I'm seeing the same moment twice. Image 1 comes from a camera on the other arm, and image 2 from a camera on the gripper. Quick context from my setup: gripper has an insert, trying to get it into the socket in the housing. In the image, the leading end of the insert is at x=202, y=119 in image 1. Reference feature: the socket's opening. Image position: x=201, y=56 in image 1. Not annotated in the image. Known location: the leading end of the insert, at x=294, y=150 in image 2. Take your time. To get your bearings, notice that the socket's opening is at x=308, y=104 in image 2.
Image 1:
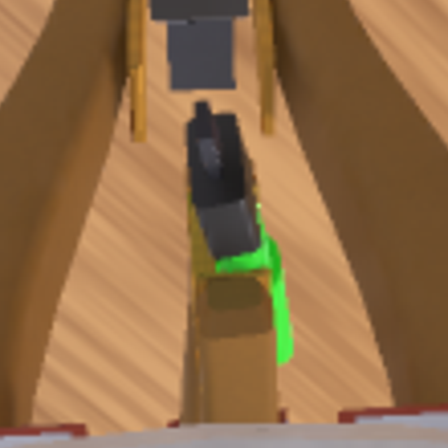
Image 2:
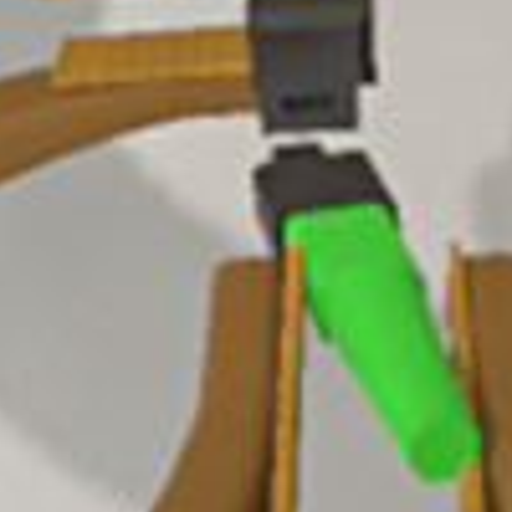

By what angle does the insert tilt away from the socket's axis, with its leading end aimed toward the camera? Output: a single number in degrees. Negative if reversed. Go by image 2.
-11

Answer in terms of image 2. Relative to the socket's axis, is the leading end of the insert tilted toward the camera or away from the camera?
Away

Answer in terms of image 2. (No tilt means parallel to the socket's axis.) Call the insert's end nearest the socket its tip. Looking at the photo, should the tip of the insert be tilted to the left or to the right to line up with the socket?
To the right.

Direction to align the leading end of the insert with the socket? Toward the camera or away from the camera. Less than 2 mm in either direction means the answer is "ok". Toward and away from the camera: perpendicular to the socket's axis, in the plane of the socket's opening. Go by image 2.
ok

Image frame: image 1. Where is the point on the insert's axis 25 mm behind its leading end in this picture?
x=240, y=240

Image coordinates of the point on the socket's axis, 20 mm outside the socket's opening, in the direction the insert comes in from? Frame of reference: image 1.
x=206, y=201

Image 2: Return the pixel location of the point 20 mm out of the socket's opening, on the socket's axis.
x=303, y=232

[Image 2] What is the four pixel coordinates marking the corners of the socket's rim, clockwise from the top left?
x=281, y=97, x=334, y=94, x=336, y=112, x=283, y=115

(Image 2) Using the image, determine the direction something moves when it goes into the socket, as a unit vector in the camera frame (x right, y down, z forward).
[-0.02, -0.43, 0.90]

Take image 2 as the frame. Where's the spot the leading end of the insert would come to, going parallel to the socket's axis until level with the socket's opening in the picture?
x=297, y=106

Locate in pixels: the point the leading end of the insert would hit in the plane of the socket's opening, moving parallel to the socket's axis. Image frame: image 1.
x=200, y=64
